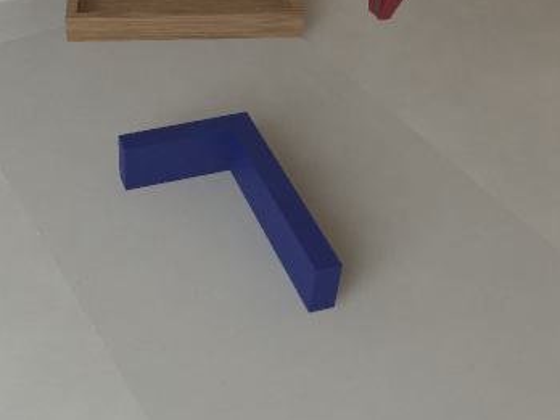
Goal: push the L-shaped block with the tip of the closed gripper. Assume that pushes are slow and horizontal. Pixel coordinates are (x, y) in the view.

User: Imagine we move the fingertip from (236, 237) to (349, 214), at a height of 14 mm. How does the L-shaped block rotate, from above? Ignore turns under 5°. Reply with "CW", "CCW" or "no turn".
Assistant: CCW
